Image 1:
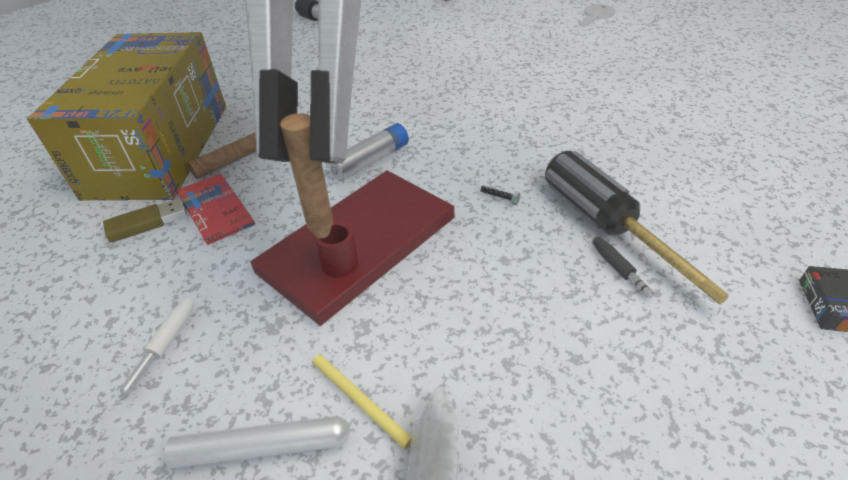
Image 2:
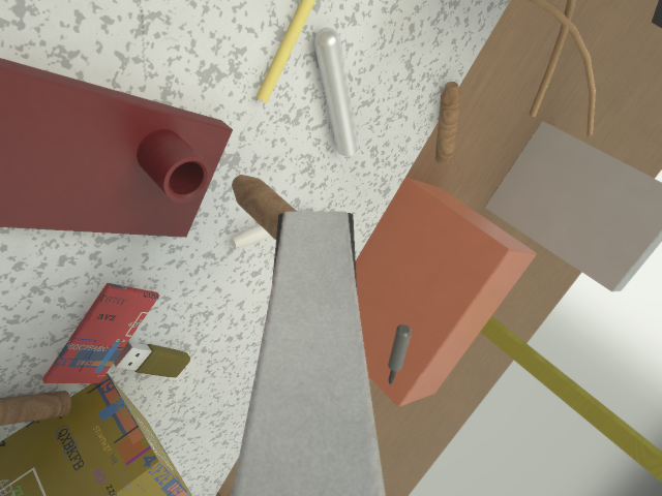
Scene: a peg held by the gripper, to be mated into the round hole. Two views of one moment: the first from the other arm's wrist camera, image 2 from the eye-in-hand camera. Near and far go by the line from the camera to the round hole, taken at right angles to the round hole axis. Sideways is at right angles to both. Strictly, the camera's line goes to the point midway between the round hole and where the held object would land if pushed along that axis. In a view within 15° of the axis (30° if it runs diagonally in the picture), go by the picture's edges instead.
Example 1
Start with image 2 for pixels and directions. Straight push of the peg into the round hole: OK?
Not yet. Shift the peg 10.8 mm toward the bottom of the picture and 5.4 mm toward the viewer. Then push it straight in.
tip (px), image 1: x=322, y=233
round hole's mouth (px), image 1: x=333, y=232
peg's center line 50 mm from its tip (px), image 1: x=297, y=123
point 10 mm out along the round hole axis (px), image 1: x=329, y=215
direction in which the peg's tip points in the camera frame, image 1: [0.03, 0.72, 0.70]
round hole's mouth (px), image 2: x=188, y=180
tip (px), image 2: x=239, y=182
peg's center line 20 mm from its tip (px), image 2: x=275, y=215
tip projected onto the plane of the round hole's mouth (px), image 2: x=221, y=165
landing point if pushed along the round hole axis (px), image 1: x=326, y=253

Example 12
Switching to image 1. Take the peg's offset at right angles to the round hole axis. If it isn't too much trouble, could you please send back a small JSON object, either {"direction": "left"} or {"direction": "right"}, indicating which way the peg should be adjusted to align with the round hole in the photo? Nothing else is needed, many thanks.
{"direction": "right"}
